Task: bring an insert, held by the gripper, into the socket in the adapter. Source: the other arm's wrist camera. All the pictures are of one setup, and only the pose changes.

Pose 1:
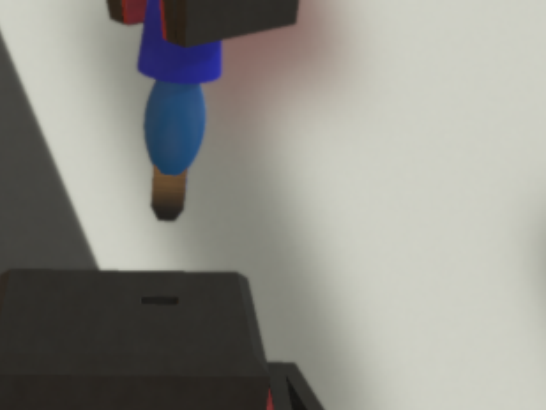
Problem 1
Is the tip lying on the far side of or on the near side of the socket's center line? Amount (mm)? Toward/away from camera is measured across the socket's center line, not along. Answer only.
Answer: far side, 1.3 mm
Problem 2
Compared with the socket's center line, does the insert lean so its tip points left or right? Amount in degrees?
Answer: left, 3°

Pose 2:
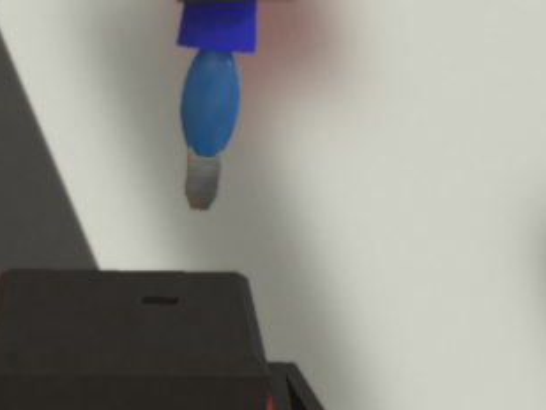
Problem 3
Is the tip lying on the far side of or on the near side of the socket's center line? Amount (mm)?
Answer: far side, 4.2 mm
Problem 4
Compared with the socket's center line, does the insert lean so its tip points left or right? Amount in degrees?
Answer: left, 3°

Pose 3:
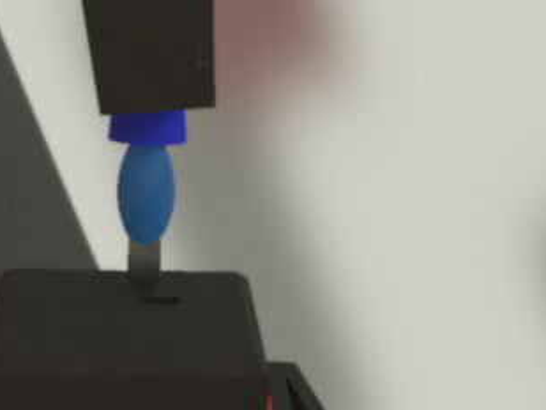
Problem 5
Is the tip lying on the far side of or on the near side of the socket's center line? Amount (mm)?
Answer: near side, 0.1 mm
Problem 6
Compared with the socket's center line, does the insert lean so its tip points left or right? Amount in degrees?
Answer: 0°

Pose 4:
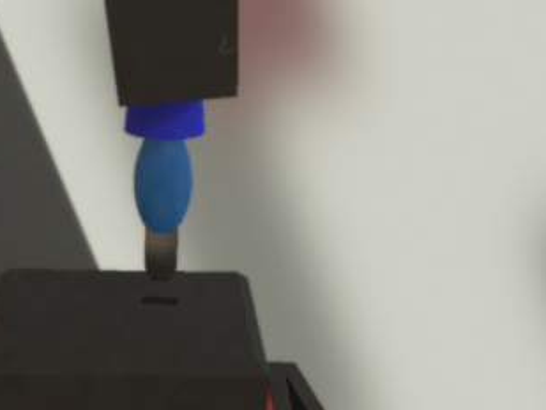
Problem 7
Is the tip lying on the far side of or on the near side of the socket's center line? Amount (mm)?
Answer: 0.0 mm
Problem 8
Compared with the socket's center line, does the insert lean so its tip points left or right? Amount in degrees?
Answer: 0°

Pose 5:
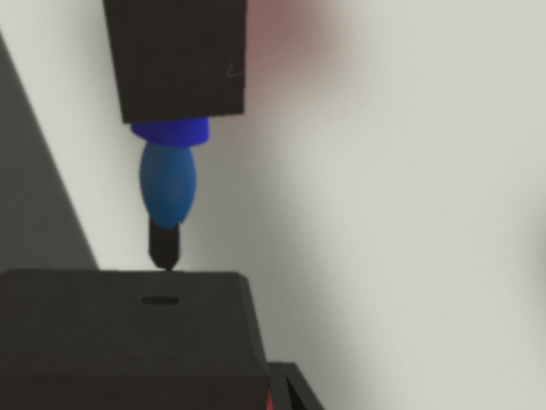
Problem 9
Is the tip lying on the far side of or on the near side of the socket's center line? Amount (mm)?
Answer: far side, 1.5 mm
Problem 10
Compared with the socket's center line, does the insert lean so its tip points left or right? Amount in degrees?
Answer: 0°

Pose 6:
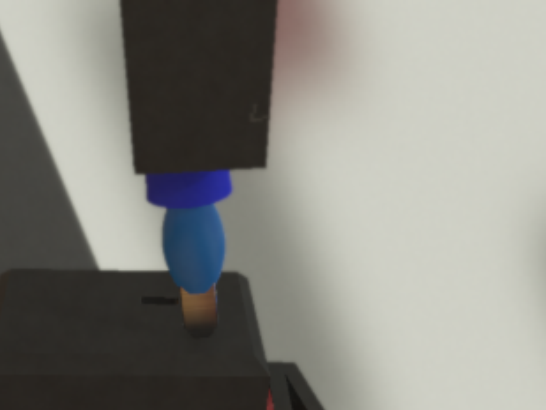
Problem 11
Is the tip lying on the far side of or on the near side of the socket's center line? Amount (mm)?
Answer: near side, 9.5 mm
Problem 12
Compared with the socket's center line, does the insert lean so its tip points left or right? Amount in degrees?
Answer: right, 7°

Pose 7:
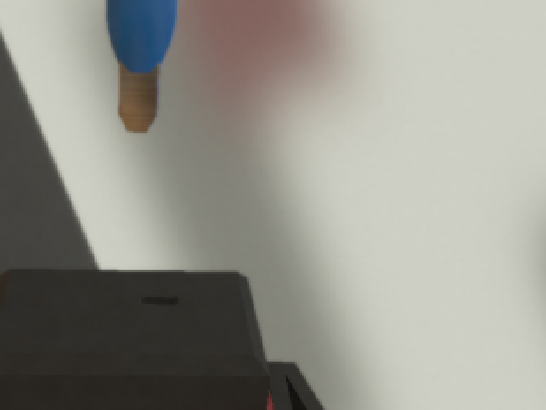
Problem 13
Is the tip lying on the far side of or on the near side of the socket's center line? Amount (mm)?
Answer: near side, 7.8 mm
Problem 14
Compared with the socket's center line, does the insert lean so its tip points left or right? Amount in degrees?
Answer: left, 1°

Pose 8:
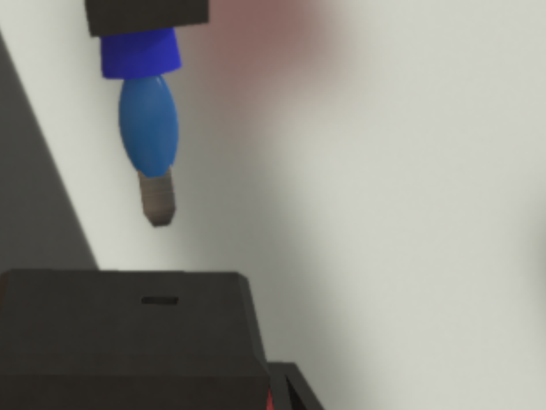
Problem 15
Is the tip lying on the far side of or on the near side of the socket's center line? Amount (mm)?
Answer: far side, 3.3 mm
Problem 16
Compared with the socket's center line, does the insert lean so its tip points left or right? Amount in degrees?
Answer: right, 9°
